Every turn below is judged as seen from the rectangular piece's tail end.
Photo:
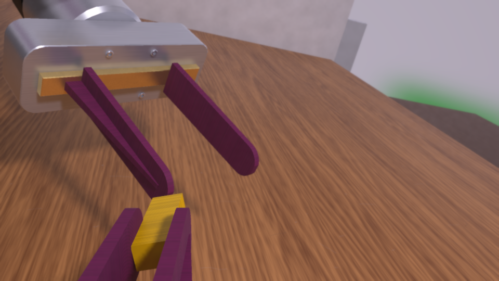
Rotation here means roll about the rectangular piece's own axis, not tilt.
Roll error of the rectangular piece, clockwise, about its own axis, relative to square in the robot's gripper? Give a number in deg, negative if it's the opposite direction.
-9
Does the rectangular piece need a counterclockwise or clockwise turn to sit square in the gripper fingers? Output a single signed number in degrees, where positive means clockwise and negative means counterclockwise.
9
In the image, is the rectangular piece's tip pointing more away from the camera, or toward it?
Away
